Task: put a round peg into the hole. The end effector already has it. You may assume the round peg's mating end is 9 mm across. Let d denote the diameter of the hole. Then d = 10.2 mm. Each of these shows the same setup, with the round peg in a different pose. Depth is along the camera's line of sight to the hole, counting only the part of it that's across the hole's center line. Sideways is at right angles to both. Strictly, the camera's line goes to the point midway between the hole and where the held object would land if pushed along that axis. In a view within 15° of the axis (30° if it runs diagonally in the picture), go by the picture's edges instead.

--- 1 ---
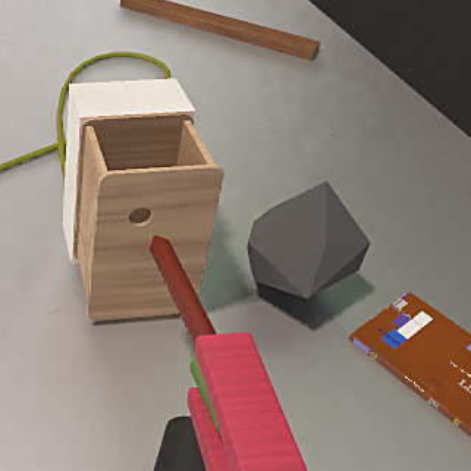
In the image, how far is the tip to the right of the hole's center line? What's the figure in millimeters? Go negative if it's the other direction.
3
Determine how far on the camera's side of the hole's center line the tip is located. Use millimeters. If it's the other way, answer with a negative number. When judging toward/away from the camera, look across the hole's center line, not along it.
-4
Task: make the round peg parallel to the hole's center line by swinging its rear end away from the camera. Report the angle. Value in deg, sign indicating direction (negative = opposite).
-2

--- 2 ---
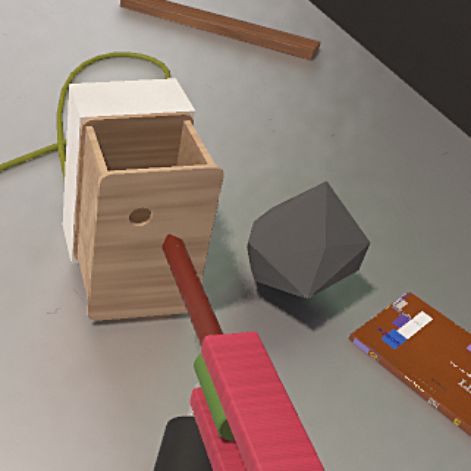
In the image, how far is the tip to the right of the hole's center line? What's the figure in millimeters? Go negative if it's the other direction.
8
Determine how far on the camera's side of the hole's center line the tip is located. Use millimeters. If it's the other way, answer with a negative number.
-4
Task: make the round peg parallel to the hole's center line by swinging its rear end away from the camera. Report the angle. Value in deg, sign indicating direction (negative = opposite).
0

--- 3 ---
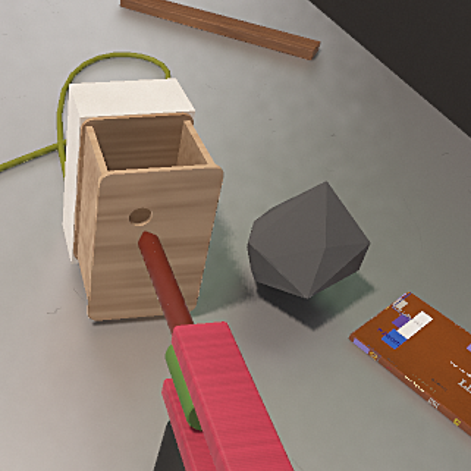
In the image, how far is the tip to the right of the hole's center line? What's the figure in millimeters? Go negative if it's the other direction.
-1
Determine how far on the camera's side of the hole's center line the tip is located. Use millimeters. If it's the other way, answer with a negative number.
-1
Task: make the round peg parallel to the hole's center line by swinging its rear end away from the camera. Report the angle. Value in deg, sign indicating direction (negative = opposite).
2

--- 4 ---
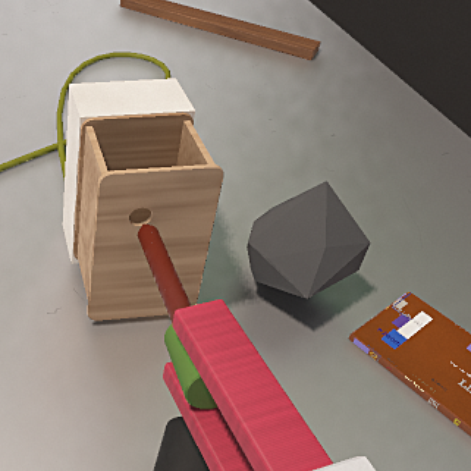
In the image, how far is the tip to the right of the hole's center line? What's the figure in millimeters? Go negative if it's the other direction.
0
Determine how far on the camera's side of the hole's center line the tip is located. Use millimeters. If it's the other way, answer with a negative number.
-4
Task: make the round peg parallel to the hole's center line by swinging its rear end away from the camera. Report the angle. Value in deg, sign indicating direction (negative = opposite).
4

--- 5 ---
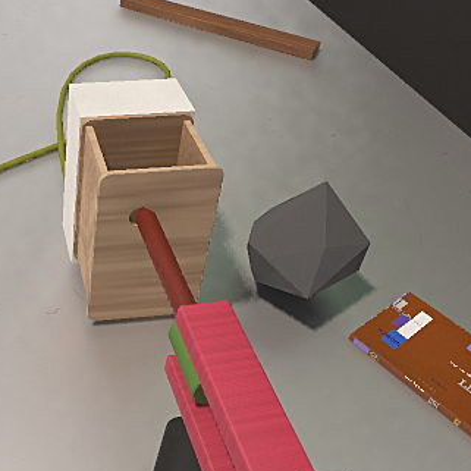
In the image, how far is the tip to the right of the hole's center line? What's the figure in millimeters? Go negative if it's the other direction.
2
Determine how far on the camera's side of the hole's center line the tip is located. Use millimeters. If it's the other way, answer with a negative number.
4
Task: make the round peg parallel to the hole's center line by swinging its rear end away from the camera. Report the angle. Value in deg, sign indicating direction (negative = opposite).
-4

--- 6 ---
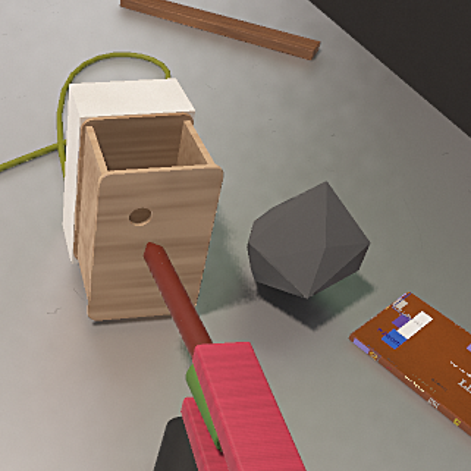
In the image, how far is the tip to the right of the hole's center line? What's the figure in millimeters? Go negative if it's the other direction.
-1

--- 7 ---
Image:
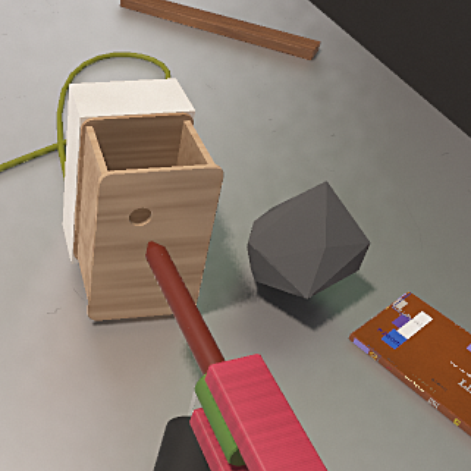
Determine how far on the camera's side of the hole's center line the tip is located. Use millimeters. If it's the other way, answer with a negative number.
4
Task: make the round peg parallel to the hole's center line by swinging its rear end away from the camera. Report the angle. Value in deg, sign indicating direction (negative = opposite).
-8

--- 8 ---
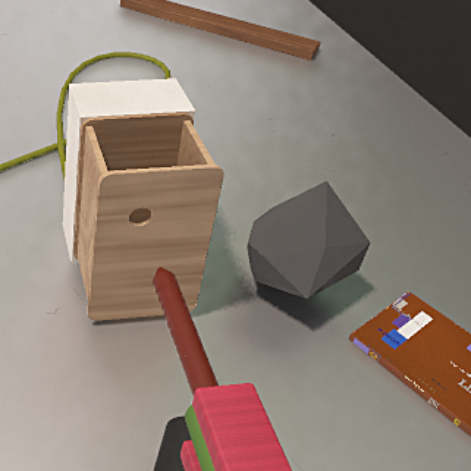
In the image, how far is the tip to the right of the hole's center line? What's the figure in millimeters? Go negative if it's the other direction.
0
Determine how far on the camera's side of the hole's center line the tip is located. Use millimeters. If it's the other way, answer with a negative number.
0
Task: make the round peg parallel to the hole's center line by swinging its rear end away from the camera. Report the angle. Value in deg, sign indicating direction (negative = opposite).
0
